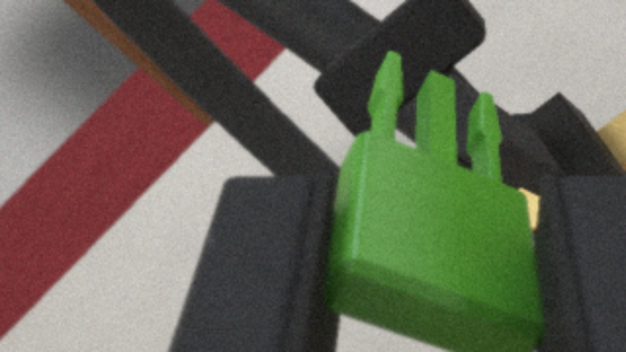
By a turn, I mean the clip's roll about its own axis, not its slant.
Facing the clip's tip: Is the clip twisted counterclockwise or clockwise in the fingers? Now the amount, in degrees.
Counterclockwise, 26.4 degrees
